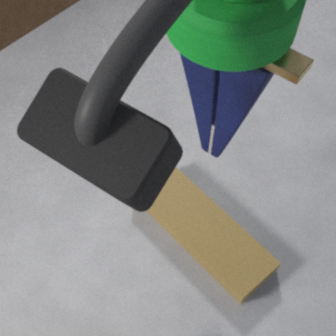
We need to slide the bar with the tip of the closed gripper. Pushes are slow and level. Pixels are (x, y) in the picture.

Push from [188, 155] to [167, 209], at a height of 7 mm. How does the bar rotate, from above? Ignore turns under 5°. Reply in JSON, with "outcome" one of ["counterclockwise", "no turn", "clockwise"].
{"outcome": "counterclockwise"}
